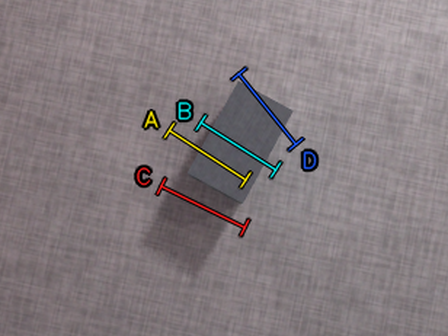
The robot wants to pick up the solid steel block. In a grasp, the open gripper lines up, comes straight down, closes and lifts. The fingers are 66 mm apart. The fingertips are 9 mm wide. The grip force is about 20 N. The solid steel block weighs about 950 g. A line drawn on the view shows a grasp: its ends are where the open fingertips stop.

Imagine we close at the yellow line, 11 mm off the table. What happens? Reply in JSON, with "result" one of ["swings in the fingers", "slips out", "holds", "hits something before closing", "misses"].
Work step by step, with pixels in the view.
Open fingertips: (169, 130) and (245, 179)
Way in: a finger hits the solid steel block at (250, 173).
Answer: {"result": "hits something before closing"}
